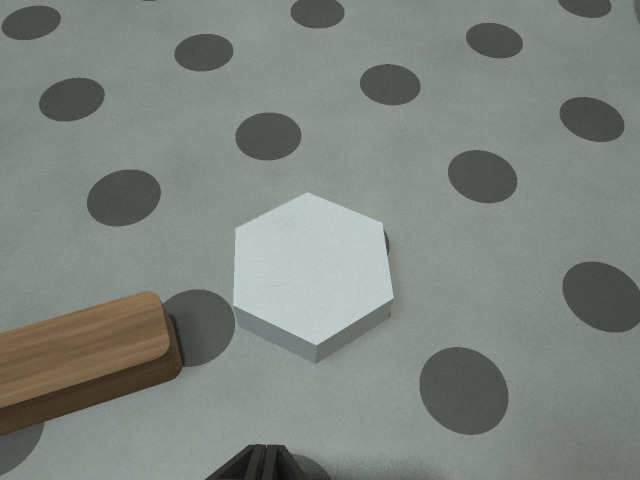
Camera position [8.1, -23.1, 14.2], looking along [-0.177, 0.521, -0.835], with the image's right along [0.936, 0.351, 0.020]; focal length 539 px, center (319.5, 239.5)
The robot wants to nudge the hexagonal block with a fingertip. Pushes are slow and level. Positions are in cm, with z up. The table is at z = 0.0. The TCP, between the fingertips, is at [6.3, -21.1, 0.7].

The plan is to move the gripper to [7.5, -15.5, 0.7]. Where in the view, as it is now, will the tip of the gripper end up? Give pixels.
[384, 284]

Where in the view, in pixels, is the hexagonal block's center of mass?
[311, 273]

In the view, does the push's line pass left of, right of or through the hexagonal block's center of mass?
Right of it

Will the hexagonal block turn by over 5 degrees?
Yes

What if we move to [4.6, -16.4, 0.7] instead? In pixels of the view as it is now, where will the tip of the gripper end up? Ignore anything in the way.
[277, 280]

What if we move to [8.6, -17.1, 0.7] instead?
[405, 349]
